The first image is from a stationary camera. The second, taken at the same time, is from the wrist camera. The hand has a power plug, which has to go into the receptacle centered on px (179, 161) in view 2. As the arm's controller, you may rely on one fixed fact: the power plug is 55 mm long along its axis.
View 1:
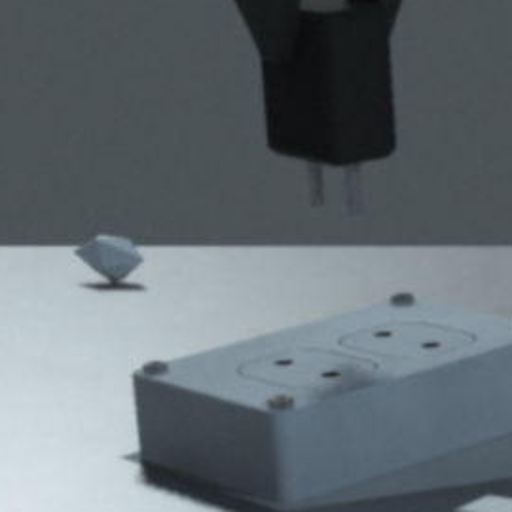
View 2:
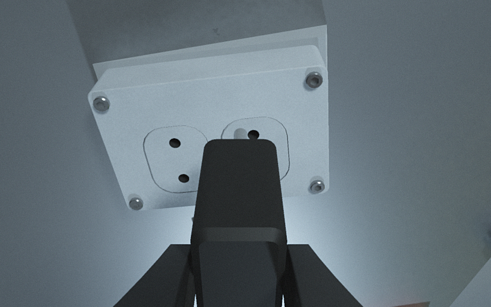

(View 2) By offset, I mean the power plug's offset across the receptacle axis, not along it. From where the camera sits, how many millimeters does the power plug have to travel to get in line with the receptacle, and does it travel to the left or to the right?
23.0 mm, to the left

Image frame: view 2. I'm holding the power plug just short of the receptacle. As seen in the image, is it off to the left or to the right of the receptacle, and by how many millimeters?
To the right, 23.0 mm

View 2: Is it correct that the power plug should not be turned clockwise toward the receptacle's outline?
Yes

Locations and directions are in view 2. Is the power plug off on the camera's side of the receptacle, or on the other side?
the camera's side

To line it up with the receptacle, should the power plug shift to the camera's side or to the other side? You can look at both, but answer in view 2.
the other side
